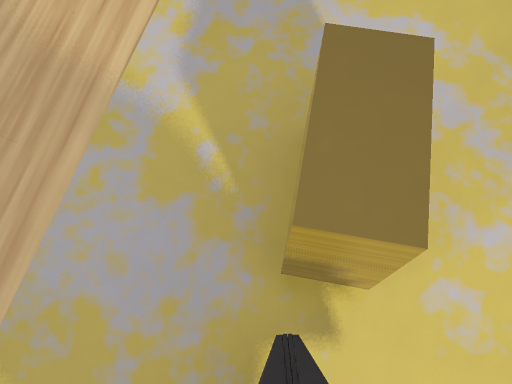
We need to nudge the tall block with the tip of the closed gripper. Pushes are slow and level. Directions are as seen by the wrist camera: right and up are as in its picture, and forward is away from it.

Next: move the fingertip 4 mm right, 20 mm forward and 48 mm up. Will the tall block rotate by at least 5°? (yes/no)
yes

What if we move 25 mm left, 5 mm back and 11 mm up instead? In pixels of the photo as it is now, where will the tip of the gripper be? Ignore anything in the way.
(213, 313)

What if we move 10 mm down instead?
(286, 370)

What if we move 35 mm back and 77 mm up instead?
(296, 92)
